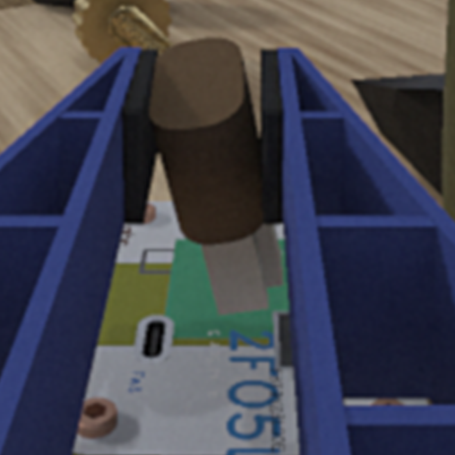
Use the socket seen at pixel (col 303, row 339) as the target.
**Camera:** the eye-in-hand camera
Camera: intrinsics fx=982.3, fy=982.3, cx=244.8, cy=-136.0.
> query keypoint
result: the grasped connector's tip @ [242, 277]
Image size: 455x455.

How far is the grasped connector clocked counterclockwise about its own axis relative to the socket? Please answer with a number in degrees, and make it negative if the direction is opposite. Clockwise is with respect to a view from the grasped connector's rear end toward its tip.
0

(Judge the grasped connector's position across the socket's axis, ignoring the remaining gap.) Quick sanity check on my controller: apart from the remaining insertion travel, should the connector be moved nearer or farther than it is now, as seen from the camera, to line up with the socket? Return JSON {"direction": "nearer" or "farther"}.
{"direction": "farther"}

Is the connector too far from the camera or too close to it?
Too close to the camera, by 5 mm.

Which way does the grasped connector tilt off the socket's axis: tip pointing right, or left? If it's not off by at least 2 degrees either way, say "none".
Right

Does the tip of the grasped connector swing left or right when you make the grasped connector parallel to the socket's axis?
Left

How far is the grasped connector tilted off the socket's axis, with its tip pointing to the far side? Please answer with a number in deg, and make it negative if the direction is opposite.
17

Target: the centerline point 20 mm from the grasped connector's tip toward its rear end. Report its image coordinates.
[216, 166]

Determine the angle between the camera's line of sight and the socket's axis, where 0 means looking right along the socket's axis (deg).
55

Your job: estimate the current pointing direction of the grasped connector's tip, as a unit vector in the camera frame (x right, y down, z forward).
[0.17, 0.89, 0.43]

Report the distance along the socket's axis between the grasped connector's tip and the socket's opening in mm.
13 mm

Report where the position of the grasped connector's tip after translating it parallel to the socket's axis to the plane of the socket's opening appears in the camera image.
[243, 363]

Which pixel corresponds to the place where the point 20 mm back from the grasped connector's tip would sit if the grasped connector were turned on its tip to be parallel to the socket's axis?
[242, 138]
